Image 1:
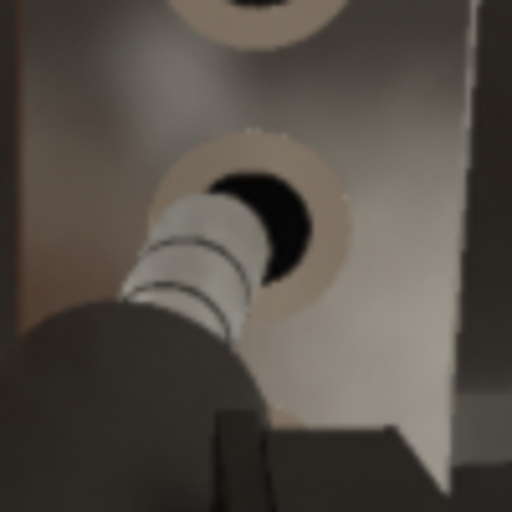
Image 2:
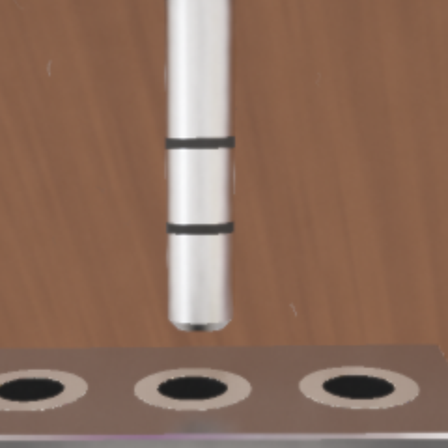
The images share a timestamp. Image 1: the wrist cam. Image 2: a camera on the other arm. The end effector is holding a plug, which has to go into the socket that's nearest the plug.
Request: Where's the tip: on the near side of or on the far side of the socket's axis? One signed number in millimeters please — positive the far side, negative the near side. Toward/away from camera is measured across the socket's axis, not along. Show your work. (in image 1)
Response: Image 1: tip at (210, 245), socket at (249, 229)
Image 2: tip at (200, 327), socket at (192, 388)
Let g be the gap along the axis, d the offset away from image 1's camera, and s the offset to the right in image 1
s ≈ -2.1 mm
In image 1 it looks 0.8 mm out along the axis: 0.29 g + 0.96 d + 0.02 s = 0.8
In image 2 it looks 5.8 mm out along the axis: 0.94 g - 0.35 s = 5.8
Solving: g = 5.4 mm, d = -0.8 mm
Answer: -0.8

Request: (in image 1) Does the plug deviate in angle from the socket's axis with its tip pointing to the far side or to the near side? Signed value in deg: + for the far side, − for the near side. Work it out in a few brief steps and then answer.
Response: Tip at (210, 245)
30 mm back along its center line: (124, 440)
If it were straight, that would be at (202, 446)
The difference has a component of 2.7 px to the near side
At about 20.77 px/mm, that's 2.7 / 20.77 = 0.1 mm
Its tail end leans asin(0.1 / 30) = 0° that way
Answer: 0

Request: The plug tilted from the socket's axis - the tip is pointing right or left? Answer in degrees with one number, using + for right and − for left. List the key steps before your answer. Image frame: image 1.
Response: Tip at (210, 245)
30 mm back along its center line: (124, 440)
If it were straight, that would be at (202, 446)
The difference has a component of 78.0 px left
At about 22.4 px/mm, that's 78.0 / 22.4 = 3.5 mm
Its tail end leans asin(3.5 / 30) = 7° that way, so its tip points right
Answer: 7

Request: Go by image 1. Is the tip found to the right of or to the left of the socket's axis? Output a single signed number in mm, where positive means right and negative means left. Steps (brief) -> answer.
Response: Tip at (210, 245), socket at (249, 229)
Gap along the axis ≈ 5.5 mm
Pushed straight in, it lands at (212, 215)
Its miss has a component of 38.0 px left
Scale that way ≈ 18.2 px/mm
Offset = 38.0 / 18.2 = 2.1 mm
Answer: -2.1
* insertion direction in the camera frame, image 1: [0.14, -0.40, 0.91]
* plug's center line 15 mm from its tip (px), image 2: (200, 165)
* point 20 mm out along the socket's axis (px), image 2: (190, 176)
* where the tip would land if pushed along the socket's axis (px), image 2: (200, 380)

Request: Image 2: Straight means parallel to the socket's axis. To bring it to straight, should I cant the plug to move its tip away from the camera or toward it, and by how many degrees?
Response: Tip away from the camera, 7°

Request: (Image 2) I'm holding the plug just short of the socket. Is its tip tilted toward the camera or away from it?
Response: Toward the camera.
